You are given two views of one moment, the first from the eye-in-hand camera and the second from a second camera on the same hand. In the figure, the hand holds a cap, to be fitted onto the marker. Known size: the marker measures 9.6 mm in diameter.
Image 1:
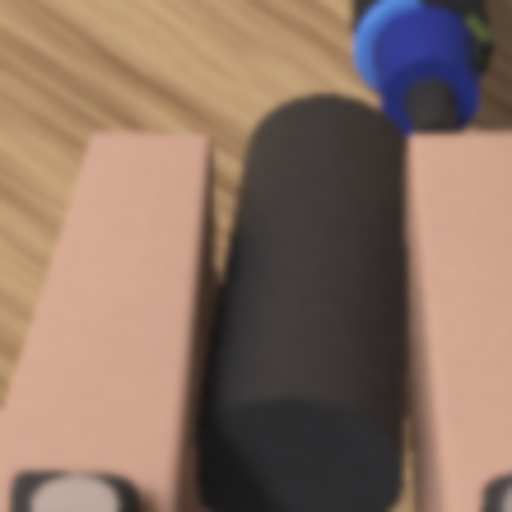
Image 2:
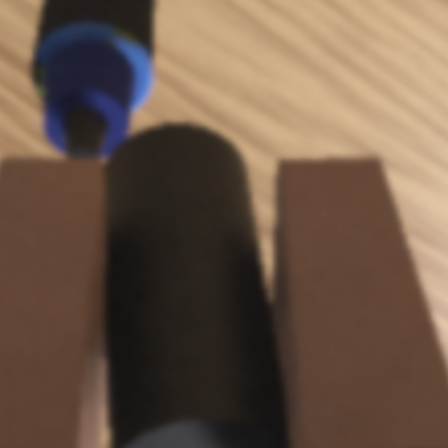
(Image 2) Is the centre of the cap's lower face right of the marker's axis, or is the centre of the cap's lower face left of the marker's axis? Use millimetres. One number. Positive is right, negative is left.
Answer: 8.8

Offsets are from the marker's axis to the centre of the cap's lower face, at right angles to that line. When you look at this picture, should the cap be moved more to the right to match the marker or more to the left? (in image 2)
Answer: left

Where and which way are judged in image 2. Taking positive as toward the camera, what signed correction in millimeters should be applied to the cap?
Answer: -1.0 mm

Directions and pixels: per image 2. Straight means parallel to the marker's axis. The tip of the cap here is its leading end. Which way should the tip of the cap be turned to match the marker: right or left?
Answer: Right

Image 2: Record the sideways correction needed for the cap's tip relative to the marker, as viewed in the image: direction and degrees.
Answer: Right, 4°
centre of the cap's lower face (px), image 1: (328, 162)
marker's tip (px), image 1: (434, 136)
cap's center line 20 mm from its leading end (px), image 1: (312, 314)
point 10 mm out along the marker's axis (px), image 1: (443, 204)
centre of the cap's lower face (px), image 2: (174, 179)
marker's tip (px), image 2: (81, 160)
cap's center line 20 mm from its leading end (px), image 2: (188, 326)
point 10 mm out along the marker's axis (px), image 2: (74, 226)
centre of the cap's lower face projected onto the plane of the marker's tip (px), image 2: (174, 158)
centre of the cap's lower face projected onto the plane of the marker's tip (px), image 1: (328, 140)
